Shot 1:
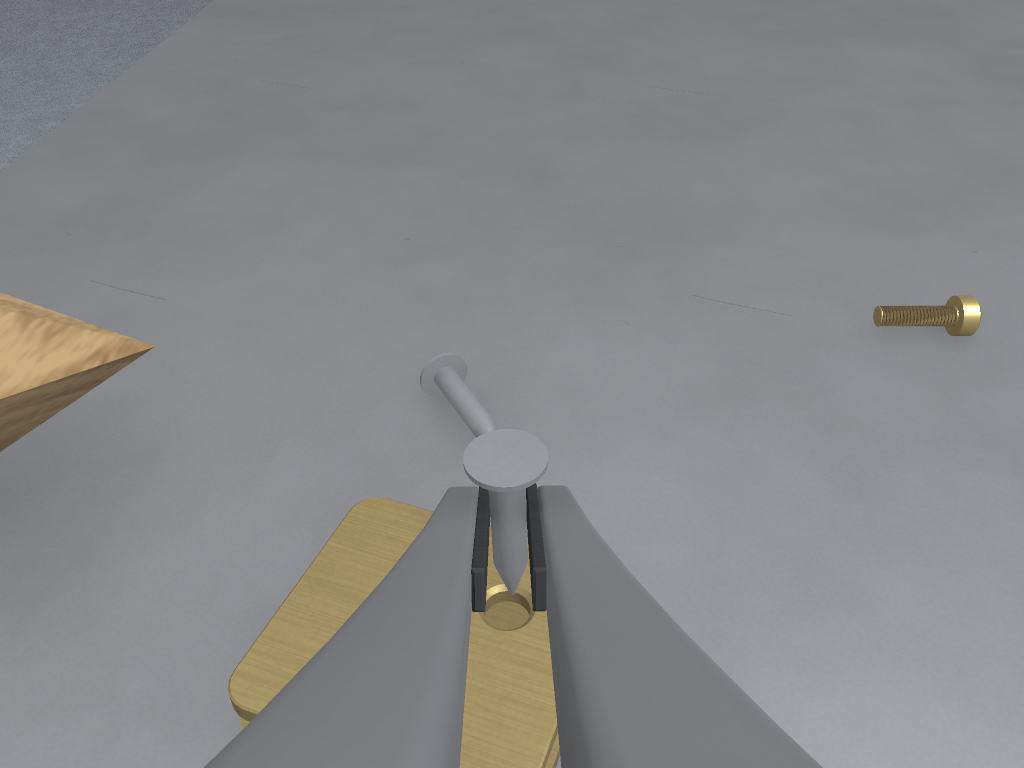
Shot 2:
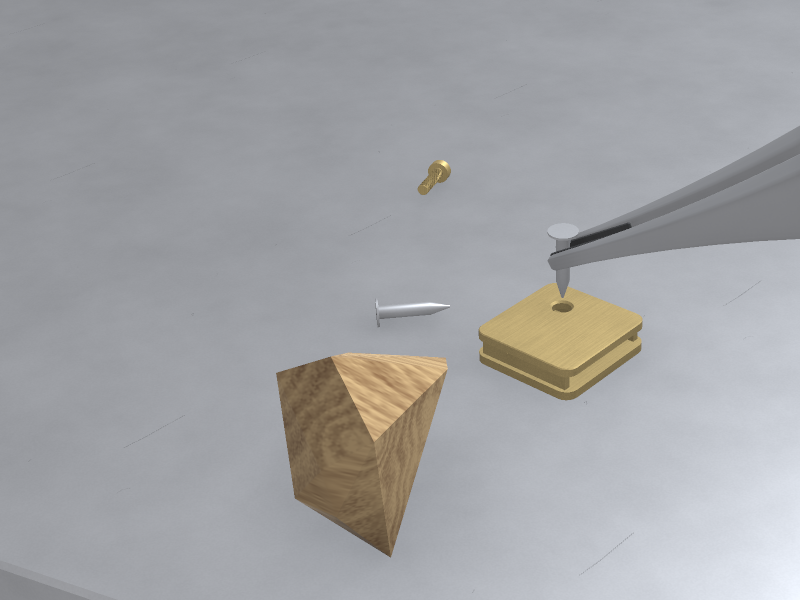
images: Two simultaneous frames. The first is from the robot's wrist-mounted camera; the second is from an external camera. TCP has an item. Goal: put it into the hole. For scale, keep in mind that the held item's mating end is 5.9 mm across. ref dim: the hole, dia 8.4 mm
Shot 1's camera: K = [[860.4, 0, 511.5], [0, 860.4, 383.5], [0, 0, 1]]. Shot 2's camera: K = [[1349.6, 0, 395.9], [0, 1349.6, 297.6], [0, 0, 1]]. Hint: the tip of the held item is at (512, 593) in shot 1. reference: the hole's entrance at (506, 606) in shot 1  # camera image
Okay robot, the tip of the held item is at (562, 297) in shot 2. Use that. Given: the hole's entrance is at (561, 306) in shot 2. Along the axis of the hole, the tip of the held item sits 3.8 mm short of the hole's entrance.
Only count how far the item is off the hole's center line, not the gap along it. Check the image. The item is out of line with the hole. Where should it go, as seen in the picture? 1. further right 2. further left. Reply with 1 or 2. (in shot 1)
2

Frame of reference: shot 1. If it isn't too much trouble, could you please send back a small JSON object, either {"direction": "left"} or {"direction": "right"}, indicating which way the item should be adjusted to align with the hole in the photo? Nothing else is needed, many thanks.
{"direction": "left"}

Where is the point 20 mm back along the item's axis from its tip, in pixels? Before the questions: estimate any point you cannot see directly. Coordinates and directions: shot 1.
(508, 514)

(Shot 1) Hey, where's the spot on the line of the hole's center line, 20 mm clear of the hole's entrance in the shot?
(506, 529)

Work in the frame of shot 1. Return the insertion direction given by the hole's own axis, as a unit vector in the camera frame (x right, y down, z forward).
[0.00, 0.79, 0.61]

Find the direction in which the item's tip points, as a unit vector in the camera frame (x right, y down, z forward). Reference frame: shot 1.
[0.03, 0.78, 0.62]

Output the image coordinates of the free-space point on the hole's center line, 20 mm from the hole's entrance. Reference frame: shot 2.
(562, 265)

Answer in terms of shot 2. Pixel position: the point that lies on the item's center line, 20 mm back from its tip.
(562, 257)

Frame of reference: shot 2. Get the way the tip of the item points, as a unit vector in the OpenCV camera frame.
[0.06, 0.84, 0.53]

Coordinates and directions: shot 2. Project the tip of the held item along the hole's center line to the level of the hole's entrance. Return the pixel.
(562, 305)

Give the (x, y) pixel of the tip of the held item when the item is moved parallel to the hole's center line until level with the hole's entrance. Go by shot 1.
(512, 606)
